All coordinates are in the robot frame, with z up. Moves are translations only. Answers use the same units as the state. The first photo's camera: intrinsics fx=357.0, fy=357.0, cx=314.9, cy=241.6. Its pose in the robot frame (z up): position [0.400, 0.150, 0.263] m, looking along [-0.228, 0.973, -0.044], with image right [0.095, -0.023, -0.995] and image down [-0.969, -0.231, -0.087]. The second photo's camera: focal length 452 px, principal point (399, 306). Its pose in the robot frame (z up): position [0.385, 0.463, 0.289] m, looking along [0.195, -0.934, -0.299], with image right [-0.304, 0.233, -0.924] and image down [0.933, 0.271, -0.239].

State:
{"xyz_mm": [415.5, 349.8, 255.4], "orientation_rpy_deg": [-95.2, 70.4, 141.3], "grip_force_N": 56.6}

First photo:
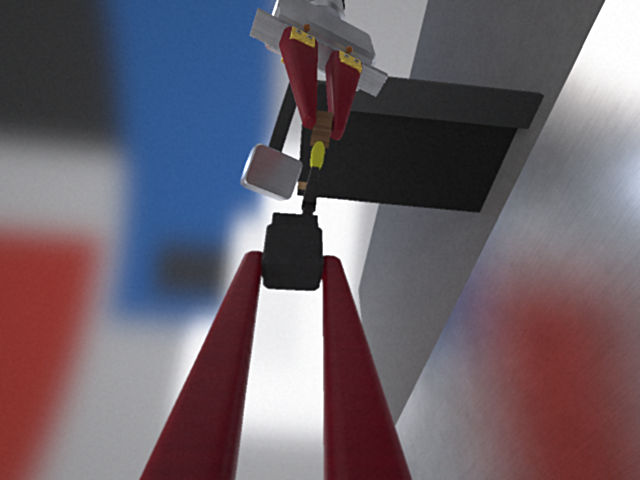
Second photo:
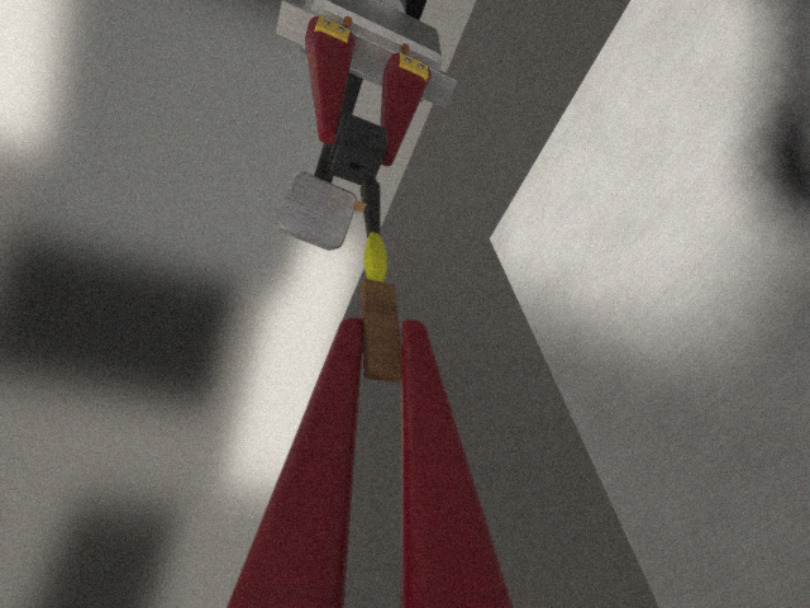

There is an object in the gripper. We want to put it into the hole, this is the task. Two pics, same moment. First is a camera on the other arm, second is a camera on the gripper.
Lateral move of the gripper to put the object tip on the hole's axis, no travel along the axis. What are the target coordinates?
[418.4, 347.7, 260.1]

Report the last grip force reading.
56.6 N
